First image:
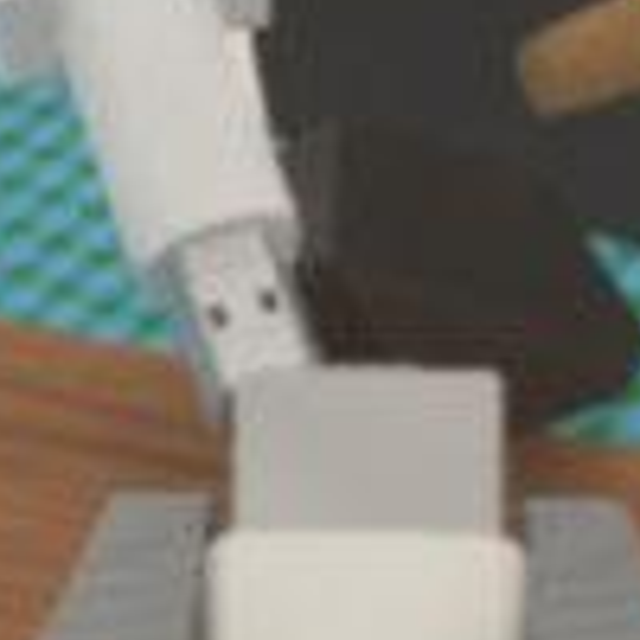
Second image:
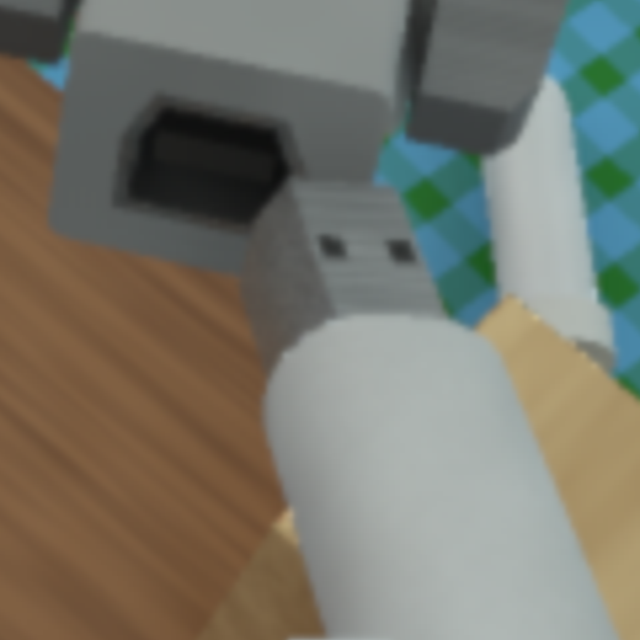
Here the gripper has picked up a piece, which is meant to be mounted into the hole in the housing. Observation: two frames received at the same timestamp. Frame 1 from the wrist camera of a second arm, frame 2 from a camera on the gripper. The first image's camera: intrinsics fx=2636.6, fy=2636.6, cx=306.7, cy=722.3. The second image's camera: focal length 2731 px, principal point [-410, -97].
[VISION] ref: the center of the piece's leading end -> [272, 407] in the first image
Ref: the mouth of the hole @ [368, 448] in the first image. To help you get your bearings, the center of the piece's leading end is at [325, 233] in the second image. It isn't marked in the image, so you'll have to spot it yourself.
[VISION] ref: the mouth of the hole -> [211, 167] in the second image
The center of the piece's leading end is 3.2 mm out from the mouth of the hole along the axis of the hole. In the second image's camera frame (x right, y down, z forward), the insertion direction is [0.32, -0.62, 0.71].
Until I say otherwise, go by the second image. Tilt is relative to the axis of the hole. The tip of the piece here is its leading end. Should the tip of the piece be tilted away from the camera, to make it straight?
No
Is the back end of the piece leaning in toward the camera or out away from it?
toward
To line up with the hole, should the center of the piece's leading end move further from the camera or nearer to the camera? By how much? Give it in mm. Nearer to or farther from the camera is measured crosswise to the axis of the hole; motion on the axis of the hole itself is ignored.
0.2 mm further
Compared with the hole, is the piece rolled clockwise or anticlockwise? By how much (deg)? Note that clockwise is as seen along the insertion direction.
4° clockwise
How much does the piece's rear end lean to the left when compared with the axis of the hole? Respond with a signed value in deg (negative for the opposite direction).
-19
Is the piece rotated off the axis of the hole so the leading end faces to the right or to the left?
left
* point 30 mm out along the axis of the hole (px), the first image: [375, 121]
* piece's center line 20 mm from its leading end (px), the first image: [188, 170]
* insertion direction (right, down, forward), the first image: [-0.03, 0.84, -0.54]
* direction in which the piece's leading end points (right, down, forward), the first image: [0.30, 0.87, -0.39]
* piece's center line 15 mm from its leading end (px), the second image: [395, 432]
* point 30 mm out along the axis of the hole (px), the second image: [107, 612]
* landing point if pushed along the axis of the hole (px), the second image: [333, 191]
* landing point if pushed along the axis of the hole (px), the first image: [270, 445]
